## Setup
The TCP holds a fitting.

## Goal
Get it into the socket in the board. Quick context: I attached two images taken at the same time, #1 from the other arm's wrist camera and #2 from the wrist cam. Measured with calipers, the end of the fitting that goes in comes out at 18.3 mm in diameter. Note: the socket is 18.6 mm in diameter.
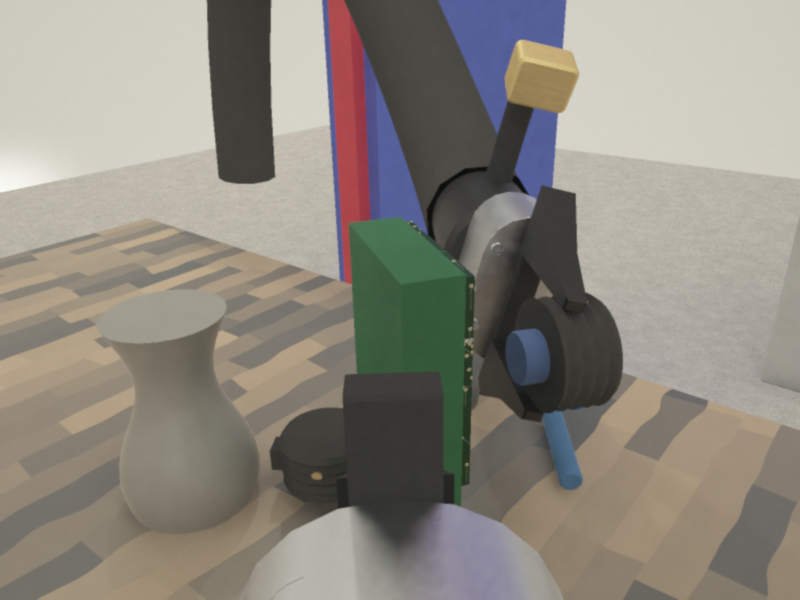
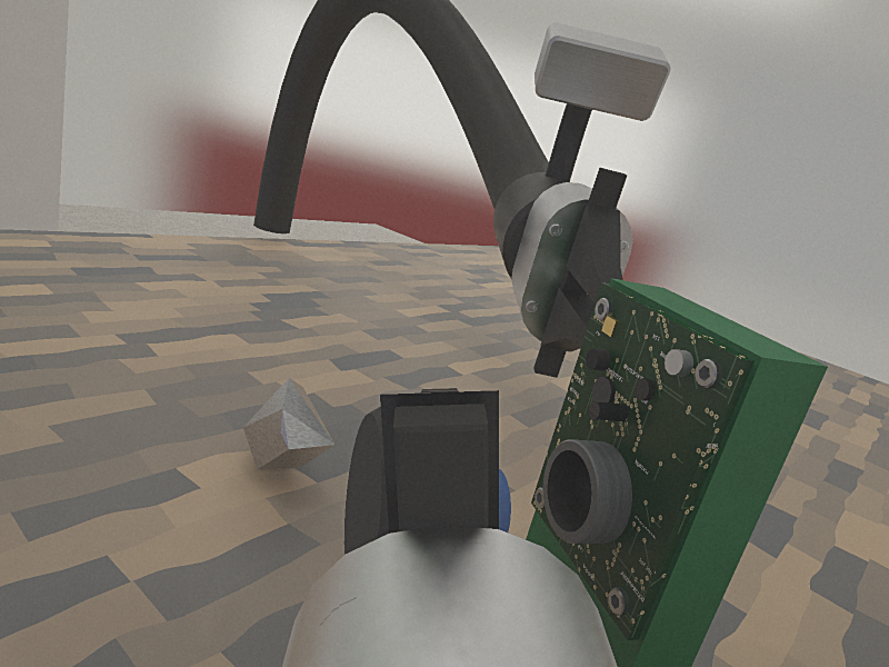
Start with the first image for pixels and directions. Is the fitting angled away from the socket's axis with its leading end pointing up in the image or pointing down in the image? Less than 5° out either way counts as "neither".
neither
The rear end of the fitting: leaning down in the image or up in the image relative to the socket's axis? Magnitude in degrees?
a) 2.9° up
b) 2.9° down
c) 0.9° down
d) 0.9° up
b
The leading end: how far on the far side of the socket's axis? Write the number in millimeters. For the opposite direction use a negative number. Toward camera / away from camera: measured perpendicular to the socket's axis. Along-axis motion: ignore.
+5.5
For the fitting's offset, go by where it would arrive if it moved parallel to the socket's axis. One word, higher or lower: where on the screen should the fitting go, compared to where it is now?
lower
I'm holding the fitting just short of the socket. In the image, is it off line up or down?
up
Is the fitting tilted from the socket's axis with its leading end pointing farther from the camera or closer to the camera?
Farther
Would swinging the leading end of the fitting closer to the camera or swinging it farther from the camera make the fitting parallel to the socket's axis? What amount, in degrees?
Closer, 2.4°
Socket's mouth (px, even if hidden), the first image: (464,373)
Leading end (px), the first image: (515,358)
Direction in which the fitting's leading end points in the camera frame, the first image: [-0.97, 0.10, -0.23]
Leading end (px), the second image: (494,508)
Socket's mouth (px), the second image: (568,490)
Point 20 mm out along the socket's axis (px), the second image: (491,488)
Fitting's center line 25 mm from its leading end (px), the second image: (380,504)
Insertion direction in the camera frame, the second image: [0.93, 0.12, 0.36]
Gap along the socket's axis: 21.1 mm
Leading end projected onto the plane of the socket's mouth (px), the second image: (577,510)
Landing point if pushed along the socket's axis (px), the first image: (457,369)
